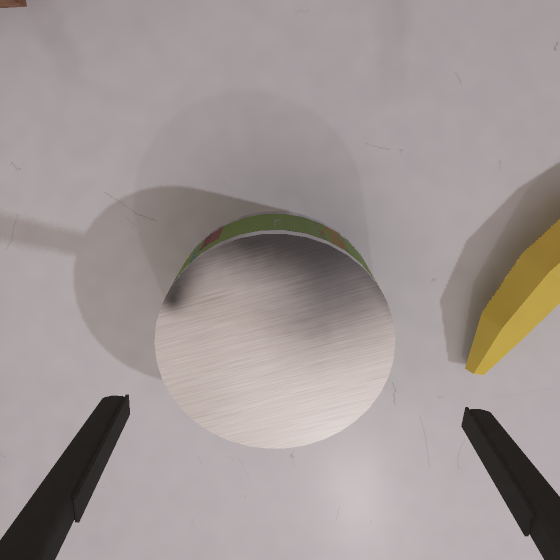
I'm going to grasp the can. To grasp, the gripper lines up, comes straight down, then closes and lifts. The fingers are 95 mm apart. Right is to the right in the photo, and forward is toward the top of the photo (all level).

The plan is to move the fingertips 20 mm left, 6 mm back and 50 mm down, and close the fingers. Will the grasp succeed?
No
